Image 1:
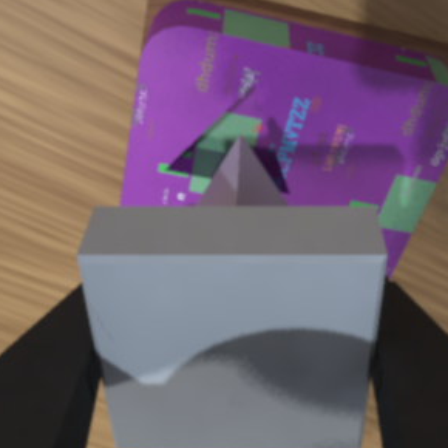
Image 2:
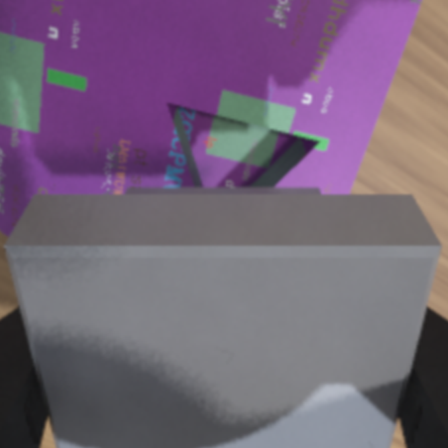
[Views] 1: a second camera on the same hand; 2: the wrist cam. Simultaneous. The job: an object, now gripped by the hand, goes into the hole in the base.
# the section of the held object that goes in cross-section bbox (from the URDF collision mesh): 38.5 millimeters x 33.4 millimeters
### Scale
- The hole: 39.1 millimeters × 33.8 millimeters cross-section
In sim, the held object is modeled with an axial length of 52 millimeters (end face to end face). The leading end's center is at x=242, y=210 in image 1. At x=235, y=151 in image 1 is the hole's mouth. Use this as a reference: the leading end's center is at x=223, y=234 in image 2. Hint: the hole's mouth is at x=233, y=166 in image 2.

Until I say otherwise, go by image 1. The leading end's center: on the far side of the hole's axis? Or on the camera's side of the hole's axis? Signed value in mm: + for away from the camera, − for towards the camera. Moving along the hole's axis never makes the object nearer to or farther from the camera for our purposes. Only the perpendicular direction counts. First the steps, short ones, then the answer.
Image 1: leading end at x=242, y=210, hole at x=235, y=151
Image 2: leading end at x=223, y=234, hole at x=233, y=166
Let g be the gap along the axis, d the offset away from image 1's camera, and s the offset to the right in image 1
s ≈ 2.4 mm
In image 1 it looks 14.5 mm out along the axis: 0.54 g + 0.84 d - 0.01 s = 14.5
In image 2 it looks 13.9 mm out along the axis: 0.32 g - 0.94 d - 0.09 s = 13.9
Solving: g = 32.9 mm, d = -3.8 mm
Answer: -3.8
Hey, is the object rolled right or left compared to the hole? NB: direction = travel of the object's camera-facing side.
left
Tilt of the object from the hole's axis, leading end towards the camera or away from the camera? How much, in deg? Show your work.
Leading end at x=242, y=210
50 mm back along its center line: x=235, y=357
If it were straight, that would be at x=237, y=368
The difference has a component of 10.3 px towards the camera
At about 3.38 px/mm, that's 10.3 / 3.38 = 3.0 mm
Its tail end leans asin(3.0 / 50) = 3° that way, so its leading end points away from the camera
Answer: away, 3°
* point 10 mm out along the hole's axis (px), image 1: x=234, y=171
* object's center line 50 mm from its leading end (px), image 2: x=223, y=397
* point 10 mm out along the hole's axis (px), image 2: x=234, y=180
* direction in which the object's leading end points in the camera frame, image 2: [0.00, -0.62, 0.79]
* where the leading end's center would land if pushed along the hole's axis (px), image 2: x=223, y=181
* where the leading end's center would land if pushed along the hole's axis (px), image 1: x=244, y=140
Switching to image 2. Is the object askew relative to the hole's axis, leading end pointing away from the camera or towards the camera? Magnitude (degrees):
towards, 4°
